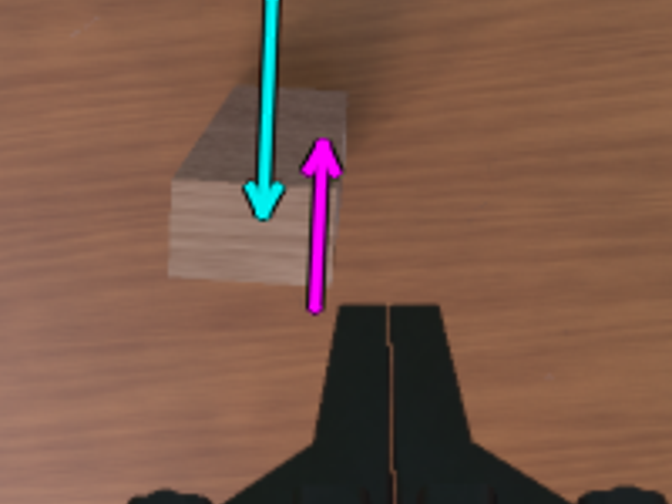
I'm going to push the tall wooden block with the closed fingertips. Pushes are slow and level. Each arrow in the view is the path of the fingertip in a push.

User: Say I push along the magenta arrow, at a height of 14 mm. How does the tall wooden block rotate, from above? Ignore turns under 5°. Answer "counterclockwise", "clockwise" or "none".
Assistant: counterclockwise
